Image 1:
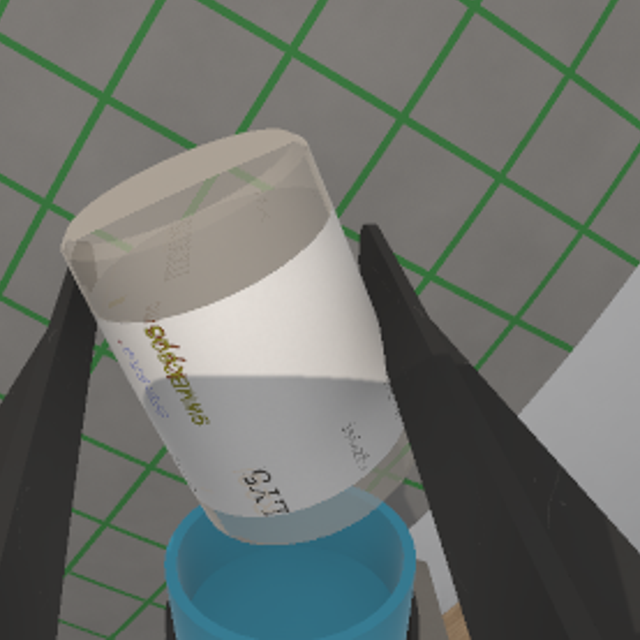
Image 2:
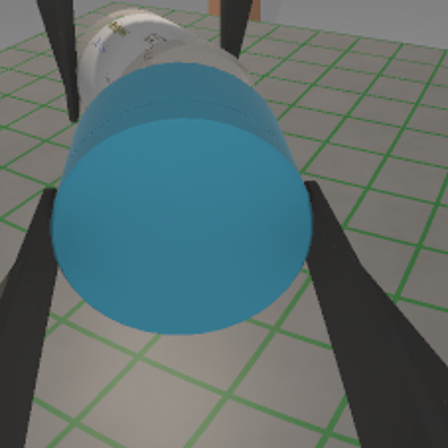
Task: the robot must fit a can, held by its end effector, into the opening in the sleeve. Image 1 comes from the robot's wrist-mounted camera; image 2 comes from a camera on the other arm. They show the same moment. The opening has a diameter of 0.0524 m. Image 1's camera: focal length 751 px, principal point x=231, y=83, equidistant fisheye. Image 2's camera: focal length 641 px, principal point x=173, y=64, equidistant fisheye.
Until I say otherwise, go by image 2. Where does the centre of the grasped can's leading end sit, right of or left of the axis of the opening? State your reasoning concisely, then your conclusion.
Leading end at x=192, y=121, opening at x=178, y=164
Gap along the axis ≈ 28.0 mm
Pushed straight in, it lands at x=197, y=162
Its miss has a component of 18.9 px right
Scale that way ≈ 3.73 px/mm
Offset = 18.9 / 3.73 = 5.1 mm
=> right
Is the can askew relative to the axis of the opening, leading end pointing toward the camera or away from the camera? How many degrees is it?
2° toward
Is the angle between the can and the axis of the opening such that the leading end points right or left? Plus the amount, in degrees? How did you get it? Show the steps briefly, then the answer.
Leading end at x=192, y=121
50 mm back along its center line: x=142, y=78
If it were straight, that would be at x=186, y=69
The difference has a component of 43.7 px left
At about 2.63 px/mm, that's 43.7 / 2.63 = 16.6 mm
Its tail end leans asin(16.6 / 50) = 19° that way, so its leading end points right
=> 19° right
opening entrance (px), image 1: x=290, y=555
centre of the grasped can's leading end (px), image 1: x=312, y=467
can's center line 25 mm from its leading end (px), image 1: x=268, y=378
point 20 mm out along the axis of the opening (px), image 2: x=176, y=133
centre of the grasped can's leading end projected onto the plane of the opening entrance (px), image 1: x=312, y=554
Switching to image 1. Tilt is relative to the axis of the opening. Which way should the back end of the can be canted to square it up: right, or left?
It should be canted right.
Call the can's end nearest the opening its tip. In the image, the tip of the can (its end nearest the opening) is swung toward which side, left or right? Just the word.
right
